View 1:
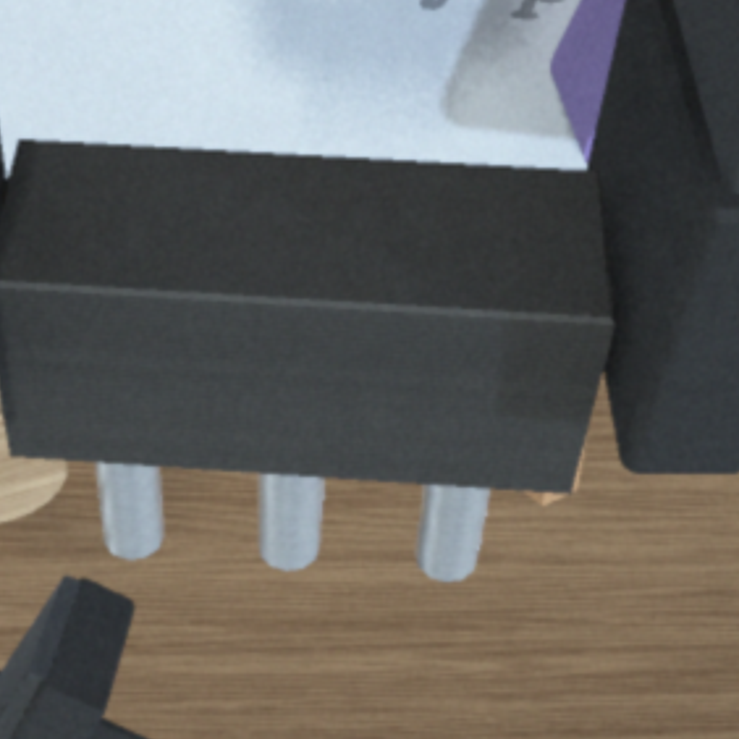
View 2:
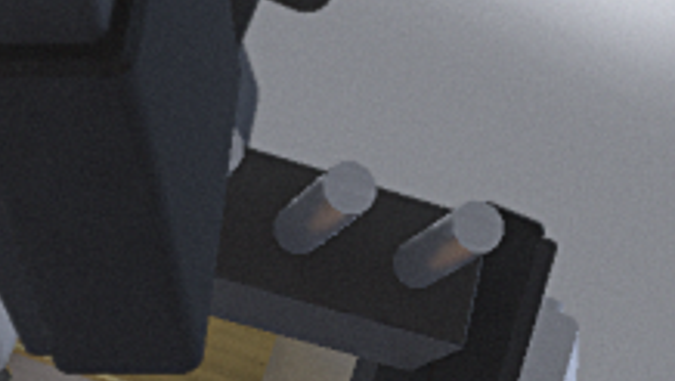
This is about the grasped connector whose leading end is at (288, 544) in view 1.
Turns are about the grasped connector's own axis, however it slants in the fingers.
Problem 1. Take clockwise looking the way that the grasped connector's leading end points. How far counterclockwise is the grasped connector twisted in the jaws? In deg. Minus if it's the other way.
-5
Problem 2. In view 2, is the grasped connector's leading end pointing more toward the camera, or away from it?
Toward
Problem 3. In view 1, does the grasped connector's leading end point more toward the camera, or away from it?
Away
